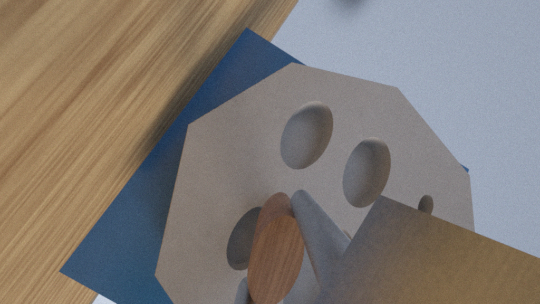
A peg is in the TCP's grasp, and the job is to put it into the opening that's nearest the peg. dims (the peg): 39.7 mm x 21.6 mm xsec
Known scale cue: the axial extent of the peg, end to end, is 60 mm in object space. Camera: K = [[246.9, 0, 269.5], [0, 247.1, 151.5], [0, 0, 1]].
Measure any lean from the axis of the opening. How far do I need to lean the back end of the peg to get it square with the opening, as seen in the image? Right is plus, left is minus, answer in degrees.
11°
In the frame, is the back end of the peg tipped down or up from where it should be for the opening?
down
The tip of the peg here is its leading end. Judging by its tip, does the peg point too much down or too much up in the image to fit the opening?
up
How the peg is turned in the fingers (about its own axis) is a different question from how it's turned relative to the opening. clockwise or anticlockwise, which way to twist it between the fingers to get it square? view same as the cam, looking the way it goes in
clockwise
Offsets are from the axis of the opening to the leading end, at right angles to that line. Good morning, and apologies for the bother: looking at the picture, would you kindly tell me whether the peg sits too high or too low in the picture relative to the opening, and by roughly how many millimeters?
Too high, by 10.5 mm
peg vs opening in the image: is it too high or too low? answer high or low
high
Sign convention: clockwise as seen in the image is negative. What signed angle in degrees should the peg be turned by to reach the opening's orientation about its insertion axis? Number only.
-13
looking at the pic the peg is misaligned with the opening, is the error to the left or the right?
to the right
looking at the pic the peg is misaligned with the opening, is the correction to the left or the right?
to the left
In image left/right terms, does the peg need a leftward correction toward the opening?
Yes
